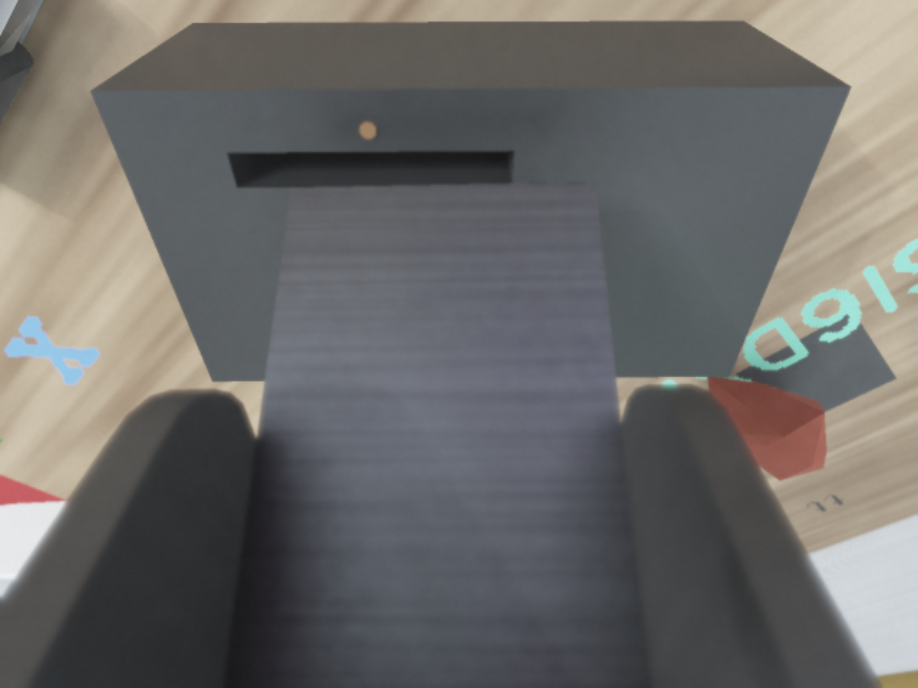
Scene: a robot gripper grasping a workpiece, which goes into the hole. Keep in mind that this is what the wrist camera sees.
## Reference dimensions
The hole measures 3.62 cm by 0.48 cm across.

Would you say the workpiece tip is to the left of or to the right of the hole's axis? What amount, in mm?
8.8 mm right

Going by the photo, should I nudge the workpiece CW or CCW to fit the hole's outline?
Nudge it 2° CW.

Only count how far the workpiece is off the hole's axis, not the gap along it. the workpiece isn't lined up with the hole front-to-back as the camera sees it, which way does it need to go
back, away from the camera

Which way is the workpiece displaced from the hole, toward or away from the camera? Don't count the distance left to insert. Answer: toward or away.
toward

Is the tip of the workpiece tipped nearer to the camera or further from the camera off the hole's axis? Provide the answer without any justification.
Nearer

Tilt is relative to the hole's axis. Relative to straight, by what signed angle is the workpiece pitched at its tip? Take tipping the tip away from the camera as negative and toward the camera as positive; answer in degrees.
+27°

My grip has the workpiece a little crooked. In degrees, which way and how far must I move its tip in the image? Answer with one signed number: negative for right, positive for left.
-5°

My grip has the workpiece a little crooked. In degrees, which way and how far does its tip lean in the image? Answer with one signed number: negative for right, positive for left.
5°

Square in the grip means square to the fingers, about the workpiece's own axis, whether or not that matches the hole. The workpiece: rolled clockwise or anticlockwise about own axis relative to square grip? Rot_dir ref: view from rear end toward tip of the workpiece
Anticlockwise
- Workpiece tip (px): (443, 191)
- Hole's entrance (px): (372, 169)
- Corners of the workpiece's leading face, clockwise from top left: (291, 186), (595, 180), (590, 196), (299, 202)
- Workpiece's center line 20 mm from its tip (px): (440, 353)
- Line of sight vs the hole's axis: 26 deg
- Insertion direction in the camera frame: [-0.01, -0.66, 0.75]
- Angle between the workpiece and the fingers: 27 deg
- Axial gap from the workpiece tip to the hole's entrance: 9.0 mm
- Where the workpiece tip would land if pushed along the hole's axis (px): (444, 159)
